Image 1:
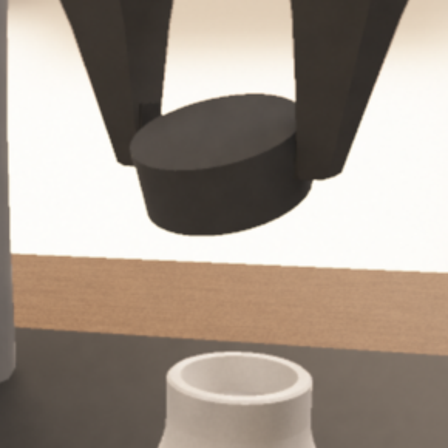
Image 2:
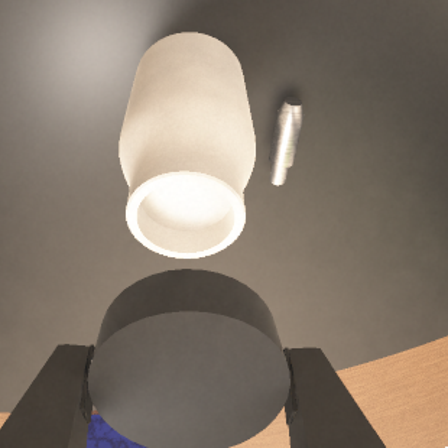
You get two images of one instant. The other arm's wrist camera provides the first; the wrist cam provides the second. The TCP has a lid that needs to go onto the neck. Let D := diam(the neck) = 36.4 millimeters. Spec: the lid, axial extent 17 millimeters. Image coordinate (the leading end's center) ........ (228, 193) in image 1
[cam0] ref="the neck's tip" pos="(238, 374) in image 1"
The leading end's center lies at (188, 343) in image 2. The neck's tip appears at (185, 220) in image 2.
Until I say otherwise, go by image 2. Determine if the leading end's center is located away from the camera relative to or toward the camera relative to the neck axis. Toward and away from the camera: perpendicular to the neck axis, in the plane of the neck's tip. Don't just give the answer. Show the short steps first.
Image 2: leading end at (188, 343), neck at (185, 220)
Image 1: leading end at (228, 193), neck at (238, 374)
Let g be the gap along the axis, d the offset away from image 2's camera, and s the offset to the right in image 2
s ≈ 1.3 mm
In image 2 it looks 28.7 mm out along the axis: 0.69 g + 0.73 d = 28.7
In image 1 it looks 42.5 mm out along the axis: 0.94 g + 0.3 d + 0.17 s = 42.5
Solving: g = 46.4 mm, d = -4.6 mm
Answer: toward
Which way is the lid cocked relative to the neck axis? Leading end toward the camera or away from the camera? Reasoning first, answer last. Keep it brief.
If it were straight, the lid would be seen about 58° from end-on
It's seen about 37° from end-on
Its back end leans 58 - 37 = 21° toward the camera, so its leading end points away from the camera
Answer: away
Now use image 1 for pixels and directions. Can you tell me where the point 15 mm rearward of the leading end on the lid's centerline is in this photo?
(216, 136)
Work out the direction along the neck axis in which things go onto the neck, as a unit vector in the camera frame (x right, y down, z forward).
[0.01, 0.97, 0.26]
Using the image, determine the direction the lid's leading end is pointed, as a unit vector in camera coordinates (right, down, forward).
[0.24, 0.82, 0.52]
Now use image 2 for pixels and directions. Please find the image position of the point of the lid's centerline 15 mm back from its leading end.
(189, 386)
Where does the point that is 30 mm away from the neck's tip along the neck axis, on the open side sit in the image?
(183, 299)
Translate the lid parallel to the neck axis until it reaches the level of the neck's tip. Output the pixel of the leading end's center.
(190, 209)
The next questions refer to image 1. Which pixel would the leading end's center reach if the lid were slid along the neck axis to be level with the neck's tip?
(225, 378)
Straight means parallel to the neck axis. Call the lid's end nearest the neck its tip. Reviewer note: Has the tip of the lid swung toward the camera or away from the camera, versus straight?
The tip has swung 19° away from the camera.
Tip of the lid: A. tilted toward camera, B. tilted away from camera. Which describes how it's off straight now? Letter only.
B
